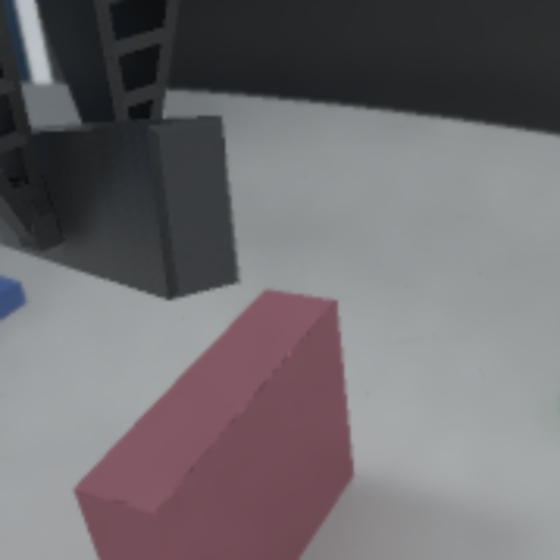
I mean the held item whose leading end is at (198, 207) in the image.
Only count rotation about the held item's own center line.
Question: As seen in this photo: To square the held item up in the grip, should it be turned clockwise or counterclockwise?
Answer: counterclockwise

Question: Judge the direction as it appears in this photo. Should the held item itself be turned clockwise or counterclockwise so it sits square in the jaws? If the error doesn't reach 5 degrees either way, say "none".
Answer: counterclockwise

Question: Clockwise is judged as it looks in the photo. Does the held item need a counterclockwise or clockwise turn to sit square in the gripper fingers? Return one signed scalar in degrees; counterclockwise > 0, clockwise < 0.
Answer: 10
